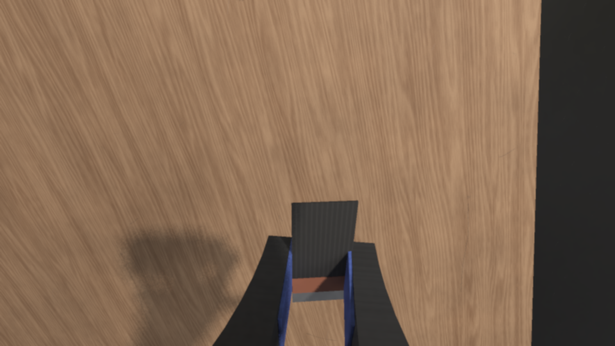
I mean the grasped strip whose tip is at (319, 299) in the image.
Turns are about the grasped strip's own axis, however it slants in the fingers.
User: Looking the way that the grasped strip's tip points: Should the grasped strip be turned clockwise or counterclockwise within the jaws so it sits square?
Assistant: clockwise
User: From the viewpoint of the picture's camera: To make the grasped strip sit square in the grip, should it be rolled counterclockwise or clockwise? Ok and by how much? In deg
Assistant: clockwise, 9 degrees
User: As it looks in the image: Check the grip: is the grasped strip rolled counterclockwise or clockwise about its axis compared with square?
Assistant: counterclockwise
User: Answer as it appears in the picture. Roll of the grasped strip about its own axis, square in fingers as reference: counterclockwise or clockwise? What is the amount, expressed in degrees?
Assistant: counterclockwise, 9 degrees
